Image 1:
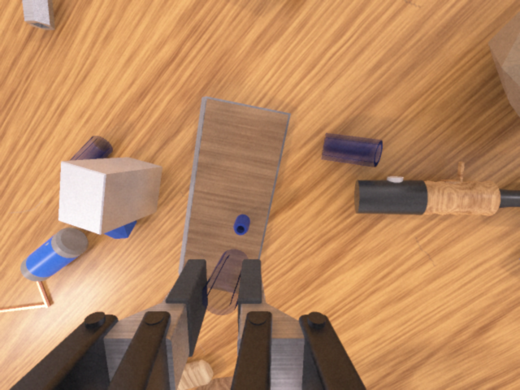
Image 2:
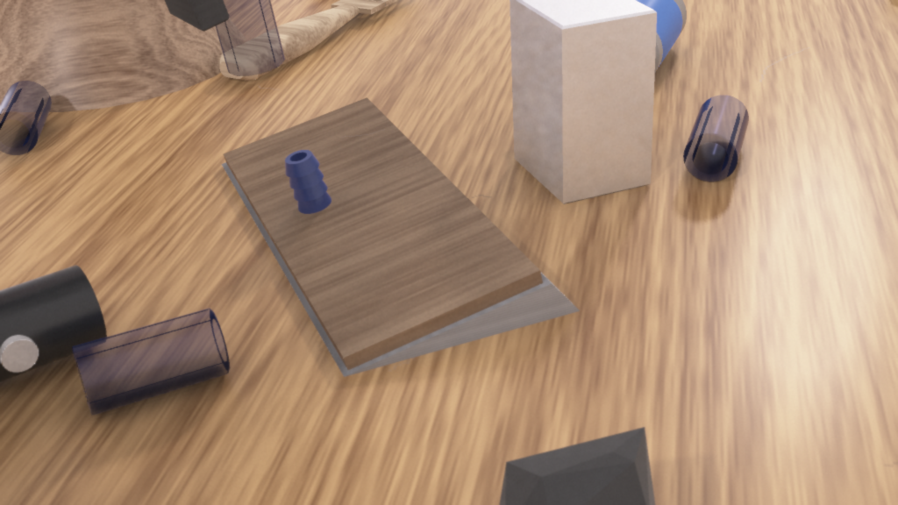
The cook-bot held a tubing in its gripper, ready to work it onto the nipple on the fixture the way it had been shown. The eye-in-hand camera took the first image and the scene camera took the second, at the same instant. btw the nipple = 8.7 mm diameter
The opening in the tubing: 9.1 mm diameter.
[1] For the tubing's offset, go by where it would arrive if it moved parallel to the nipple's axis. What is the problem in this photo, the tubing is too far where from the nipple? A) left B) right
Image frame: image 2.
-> A
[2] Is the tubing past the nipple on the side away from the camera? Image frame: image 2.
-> Yes
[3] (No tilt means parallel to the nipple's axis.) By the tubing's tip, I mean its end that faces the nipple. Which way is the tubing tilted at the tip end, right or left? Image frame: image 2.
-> Left
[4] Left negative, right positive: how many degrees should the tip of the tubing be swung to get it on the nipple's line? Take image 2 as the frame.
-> 4°
